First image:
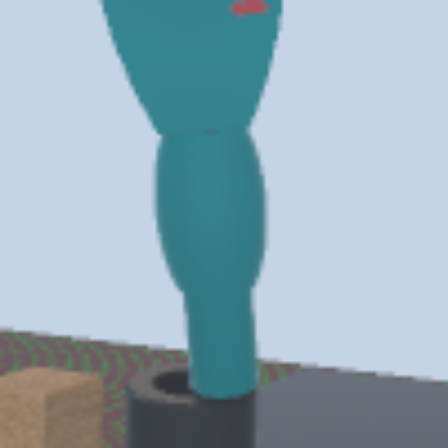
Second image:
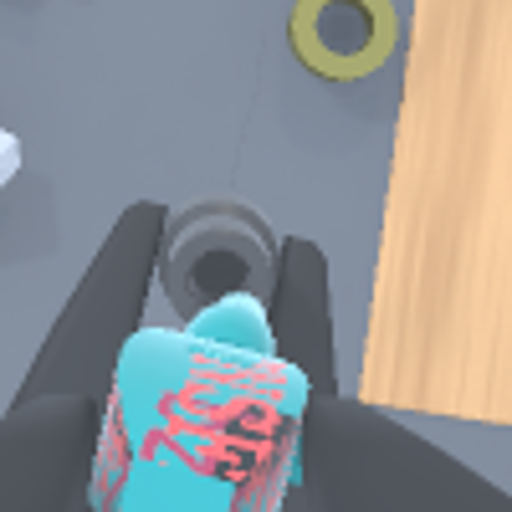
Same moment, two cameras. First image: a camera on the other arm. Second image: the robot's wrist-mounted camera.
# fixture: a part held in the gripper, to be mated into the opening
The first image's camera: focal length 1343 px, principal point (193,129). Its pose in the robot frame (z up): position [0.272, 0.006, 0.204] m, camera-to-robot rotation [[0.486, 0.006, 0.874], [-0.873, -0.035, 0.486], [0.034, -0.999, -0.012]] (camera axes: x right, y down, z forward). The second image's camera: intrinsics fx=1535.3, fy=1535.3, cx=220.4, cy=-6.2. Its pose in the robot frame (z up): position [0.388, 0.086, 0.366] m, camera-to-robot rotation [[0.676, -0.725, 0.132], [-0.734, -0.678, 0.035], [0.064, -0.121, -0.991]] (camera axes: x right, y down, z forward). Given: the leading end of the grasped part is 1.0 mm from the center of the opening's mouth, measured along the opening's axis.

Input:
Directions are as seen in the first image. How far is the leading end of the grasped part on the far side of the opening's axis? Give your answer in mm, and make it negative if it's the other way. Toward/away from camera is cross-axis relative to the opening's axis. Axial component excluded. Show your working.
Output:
Tip at (225,385), opening at (191,382)
Gap along the axis ≈ 1.0 mm
Pushed straight in, it lands at (225,395)
Its miss has a component of 12.7 px closer to the camera
Scale that way ≈ 3.53 px/mm
Offset = 12.7 / 3.53 = 3.6 mm
So: -3.6
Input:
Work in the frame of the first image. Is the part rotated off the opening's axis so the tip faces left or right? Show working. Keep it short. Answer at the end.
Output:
Tip at (225,385)
30 mm back along its center line: (199,74)
If it were straight, that would be at (230,72)
The difference has a component of 30.9 px left
At about 10.91 px/mm, that's 30.9 / 10.91 = 2.8 mm
Its back end leans asin(2.8 / 30) = 5° that way, so its tip points right
So: right
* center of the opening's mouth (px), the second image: (219,282)
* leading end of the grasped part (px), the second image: (238,319)
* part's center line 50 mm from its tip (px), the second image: (195,445)
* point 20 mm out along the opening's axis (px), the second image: (221,318)
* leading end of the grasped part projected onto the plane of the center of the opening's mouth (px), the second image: (238,317)
